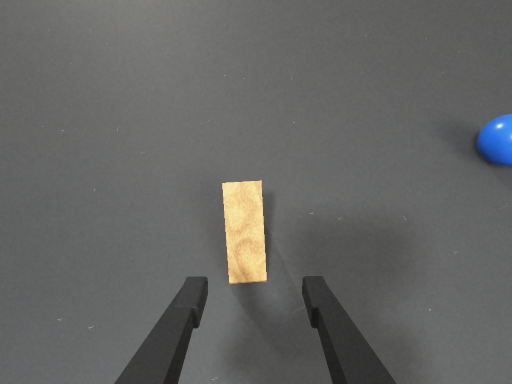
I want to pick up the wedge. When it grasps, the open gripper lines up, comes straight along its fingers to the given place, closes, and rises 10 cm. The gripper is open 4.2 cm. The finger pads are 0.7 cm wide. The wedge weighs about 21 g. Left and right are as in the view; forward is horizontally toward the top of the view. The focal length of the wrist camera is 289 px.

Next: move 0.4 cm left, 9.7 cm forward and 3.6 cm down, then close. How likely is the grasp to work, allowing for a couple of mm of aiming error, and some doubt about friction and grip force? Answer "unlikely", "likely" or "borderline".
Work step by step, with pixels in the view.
Open fingertips: (221, 162) and (278, 162)
Their height above the table: 3.7 cm
Way in: clear.
Between the pads: nothing. They close 0.7 cm to the side of it.
Answer: unlikely

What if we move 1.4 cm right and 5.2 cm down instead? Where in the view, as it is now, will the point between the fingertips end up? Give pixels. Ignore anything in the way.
(277, 307)

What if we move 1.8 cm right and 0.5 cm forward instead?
(294, 273)

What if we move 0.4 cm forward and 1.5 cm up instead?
(255, 266)

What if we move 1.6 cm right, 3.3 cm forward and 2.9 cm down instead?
(282, 240)

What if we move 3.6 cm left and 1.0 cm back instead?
(171, 310)

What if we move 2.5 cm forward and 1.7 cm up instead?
(255, 219)

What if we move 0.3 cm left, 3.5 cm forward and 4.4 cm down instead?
(250, 247)

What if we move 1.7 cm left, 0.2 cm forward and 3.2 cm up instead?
(208, 257)
